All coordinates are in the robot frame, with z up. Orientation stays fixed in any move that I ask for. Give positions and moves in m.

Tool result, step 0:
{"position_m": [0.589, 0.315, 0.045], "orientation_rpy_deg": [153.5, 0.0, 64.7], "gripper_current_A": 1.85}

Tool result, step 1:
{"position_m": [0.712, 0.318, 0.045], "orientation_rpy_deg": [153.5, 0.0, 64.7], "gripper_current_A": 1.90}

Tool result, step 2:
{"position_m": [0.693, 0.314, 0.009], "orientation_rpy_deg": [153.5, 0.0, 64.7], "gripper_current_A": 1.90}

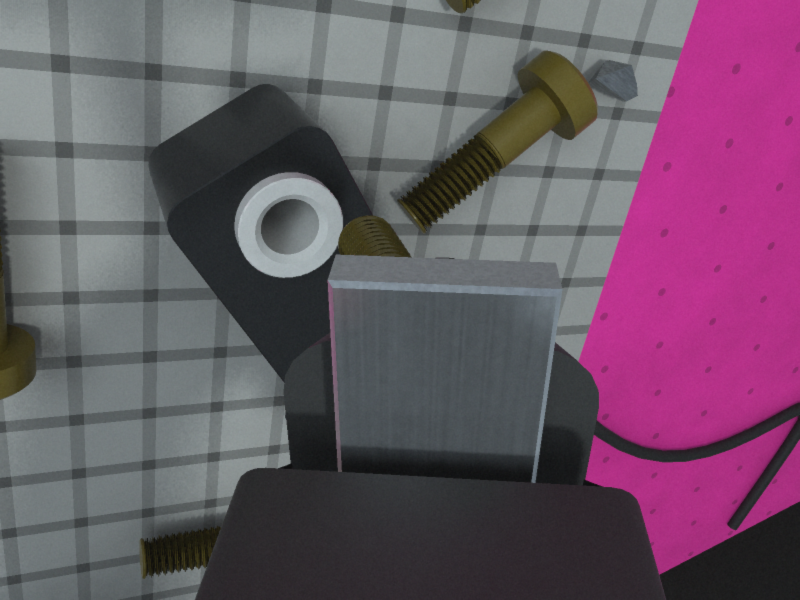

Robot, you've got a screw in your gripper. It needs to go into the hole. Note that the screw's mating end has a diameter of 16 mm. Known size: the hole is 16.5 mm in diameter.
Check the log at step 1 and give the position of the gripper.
[0.712, 0.318, 0.045]
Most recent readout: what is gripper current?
1.90 A
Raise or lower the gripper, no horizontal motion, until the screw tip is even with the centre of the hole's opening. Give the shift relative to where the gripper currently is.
[0.000, 0.000, -0.013]
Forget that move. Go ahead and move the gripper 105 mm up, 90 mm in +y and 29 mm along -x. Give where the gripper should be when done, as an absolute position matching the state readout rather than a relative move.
[0.664, 0.404, 0.114]
